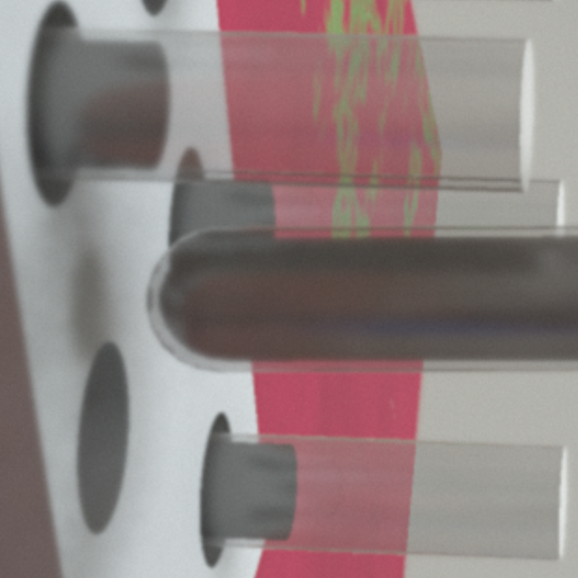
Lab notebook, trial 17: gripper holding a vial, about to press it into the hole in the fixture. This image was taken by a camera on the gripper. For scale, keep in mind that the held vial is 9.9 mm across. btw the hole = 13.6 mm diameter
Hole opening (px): [104, 437]
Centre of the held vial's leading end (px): [149, 299]
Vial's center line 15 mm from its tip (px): [368, 299]
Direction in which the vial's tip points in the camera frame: [-1.00, 0.01, 0.04]
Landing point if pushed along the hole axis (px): [84, 297]
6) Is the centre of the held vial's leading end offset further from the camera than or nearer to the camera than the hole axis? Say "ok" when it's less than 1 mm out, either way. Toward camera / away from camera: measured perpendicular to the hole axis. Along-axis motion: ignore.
Nearer
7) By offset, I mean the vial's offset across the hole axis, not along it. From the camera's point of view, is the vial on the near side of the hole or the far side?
The near side.
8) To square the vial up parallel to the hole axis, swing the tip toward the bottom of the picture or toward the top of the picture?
Up
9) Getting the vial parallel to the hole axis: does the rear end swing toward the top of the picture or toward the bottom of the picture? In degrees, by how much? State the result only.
Down, 2 deg
